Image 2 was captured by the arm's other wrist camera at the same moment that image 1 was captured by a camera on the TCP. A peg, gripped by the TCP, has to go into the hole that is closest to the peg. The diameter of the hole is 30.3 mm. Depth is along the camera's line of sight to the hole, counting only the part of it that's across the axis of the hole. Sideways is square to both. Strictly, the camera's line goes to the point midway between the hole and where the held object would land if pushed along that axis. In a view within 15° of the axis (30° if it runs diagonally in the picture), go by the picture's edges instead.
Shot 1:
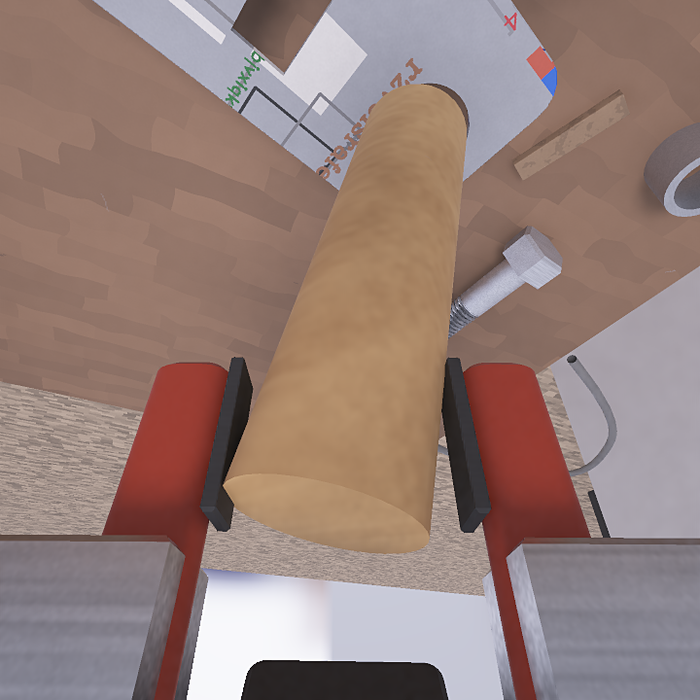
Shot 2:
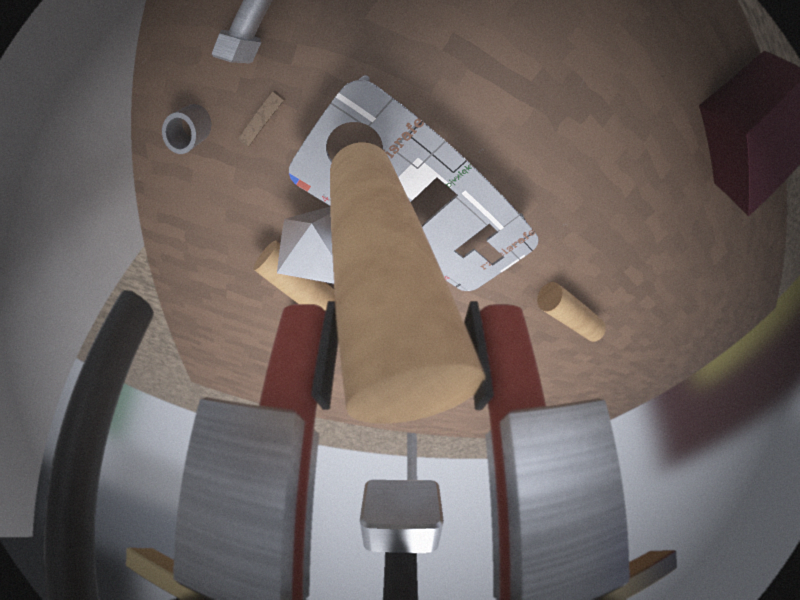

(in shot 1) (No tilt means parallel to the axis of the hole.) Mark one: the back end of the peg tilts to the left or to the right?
left

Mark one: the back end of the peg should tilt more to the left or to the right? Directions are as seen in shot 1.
right

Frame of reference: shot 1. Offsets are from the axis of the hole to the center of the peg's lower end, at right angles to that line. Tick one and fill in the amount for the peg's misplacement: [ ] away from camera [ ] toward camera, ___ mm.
Toward camera, 7 mm

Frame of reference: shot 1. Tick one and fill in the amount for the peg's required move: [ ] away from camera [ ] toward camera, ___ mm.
Away from camera, 7 mm

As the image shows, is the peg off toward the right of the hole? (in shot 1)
No
